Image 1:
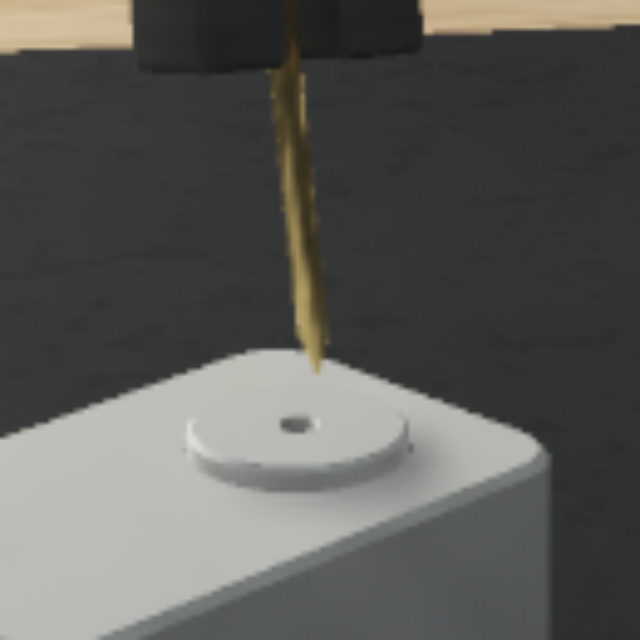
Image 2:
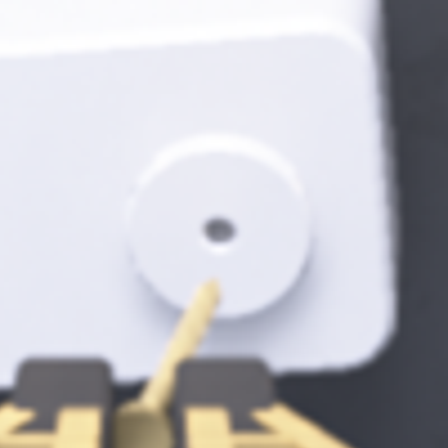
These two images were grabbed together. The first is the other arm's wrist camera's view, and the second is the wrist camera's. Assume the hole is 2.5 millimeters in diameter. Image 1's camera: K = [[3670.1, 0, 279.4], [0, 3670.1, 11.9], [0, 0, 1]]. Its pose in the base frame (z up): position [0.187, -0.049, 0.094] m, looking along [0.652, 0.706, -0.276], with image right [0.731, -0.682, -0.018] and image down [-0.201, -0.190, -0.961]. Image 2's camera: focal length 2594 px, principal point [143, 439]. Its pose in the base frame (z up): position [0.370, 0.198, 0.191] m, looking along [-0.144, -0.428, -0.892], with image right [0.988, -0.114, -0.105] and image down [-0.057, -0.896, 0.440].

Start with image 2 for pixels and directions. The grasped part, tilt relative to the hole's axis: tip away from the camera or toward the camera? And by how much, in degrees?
1° toward
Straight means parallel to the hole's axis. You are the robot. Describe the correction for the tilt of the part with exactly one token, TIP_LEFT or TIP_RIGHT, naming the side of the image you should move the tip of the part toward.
TIP_LEFT
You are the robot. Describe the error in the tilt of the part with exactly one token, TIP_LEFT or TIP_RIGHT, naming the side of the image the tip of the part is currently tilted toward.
TIP_RIGHT
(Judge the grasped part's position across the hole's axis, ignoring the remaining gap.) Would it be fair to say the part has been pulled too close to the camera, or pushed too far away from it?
pushed
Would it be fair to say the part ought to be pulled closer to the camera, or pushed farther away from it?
pulled
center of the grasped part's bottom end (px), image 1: [317, 373]
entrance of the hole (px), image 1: [297, 424]
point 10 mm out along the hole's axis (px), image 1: [295, 287]
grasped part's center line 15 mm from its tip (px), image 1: [295, 170]
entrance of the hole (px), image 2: [218, 233]
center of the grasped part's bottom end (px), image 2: [216, 278]
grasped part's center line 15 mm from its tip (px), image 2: [179, 356]
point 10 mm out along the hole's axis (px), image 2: [208, 281]
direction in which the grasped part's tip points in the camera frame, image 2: [0.21, -0.44, 0.87]
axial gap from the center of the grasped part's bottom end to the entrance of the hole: 0.43 cm
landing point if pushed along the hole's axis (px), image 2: [221, 258]
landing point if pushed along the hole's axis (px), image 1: [318, 432]
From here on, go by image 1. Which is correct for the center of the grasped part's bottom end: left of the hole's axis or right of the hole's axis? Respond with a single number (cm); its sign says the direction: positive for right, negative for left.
0.14
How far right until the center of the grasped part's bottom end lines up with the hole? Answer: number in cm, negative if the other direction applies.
-0.14
